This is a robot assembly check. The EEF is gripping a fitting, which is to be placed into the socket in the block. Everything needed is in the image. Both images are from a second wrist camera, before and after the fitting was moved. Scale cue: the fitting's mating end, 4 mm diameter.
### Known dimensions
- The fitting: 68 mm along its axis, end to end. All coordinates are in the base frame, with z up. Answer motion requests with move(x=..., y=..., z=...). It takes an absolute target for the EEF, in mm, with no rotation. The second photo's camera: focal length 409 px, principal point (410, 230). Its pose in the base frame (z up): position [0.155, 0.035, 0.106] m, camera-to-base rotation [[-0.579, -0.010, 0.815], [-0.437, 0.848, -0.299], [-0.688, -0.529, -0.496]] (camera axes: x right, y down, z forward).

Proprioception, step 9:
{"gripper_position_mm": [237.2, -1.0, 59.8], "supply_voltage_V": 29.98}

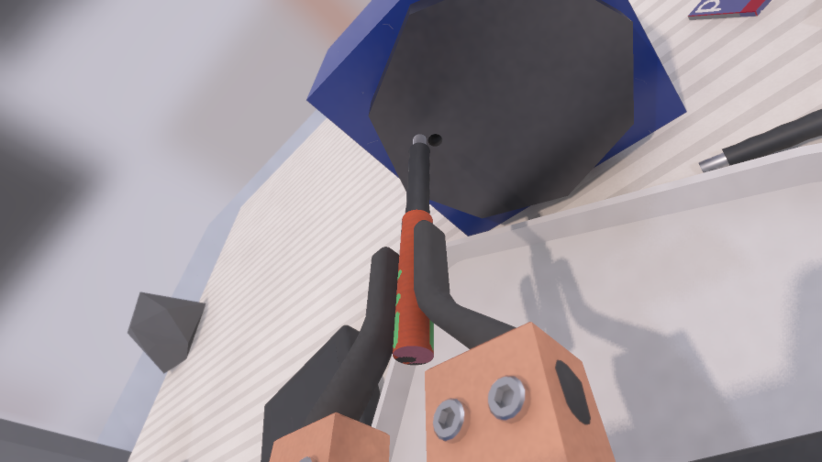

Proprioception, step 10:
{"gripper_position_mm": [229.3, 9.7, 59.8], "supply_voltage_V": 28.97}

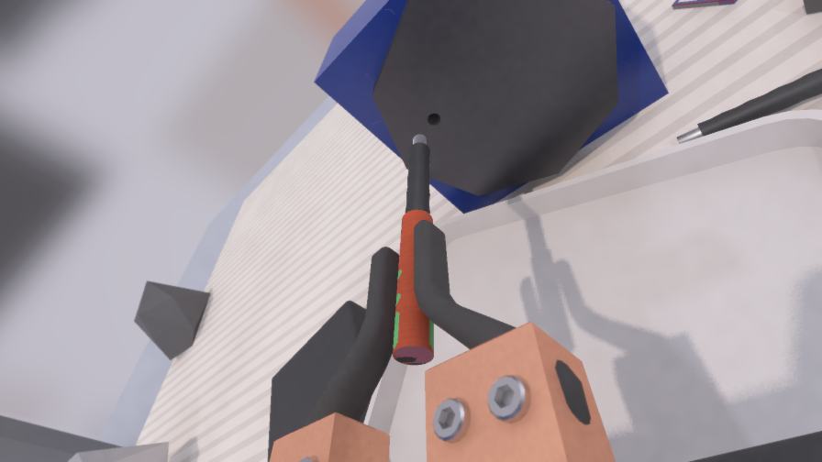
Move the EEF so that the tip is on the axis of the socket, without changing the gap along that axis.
move(x=229.2, y=9.6, z=52.8)

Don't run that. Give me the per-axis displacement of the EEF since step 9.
[-7.9, 10.7, 0.0]
